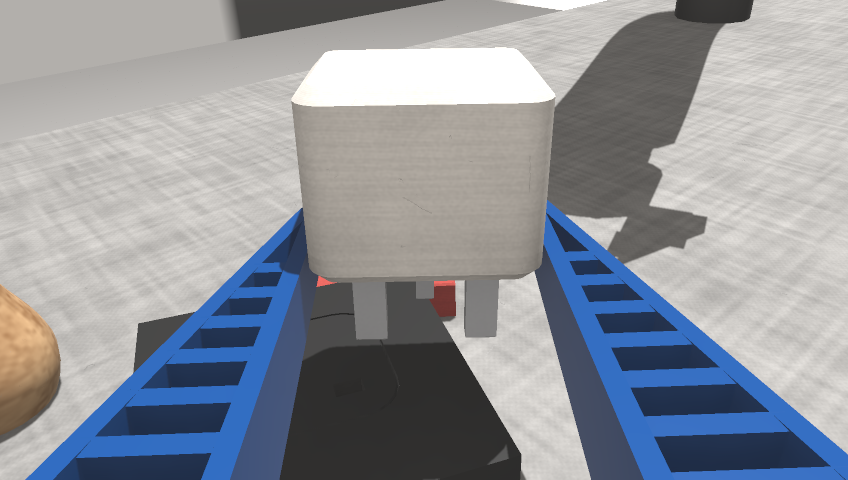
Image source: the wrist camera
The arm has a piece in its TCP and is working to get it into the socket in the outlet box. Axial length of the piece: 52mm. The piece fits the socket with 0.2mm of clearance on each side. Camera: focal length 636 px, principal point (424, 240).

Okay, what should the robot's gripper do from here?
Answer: Tilt the piece's upper end 2.6° toward the viewer, pivoting on its tip. Roll it 17.4° anticlockwise, as seen from its upper end. Move the piece 31 mm to the left and 8 mm away from the viewer. Then slide it straight in.

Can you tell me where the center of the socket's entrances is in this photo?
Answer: (294, 372)

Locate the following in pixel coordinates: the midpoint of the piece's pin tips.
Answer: (425, 308)

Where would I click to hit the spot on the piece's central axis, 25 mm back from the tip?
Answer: (424, 203)

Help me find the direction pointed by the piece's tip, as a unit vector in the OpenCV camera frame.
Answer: [0.01, 0.89, 0.45]

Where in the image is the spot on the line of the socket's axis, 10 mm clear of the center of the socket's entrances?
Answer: (289, 339)

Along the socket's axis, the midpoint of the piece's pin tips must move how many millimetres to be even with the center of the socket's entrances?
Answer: 19 mm

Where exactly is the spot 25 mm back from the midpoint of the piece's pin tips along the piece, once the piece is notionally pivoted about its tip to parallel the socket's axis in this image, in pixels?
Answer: (421, 206)

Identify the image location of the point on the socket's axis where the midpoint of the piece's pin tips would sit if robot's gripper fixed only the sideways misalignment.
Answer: (283, 305)

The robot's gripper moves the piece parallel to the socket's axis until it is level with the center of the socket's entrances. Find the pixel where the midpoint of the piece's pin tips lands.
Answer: (428, 376)

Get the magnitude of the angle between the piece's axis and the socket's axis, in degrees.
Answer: 3.1°
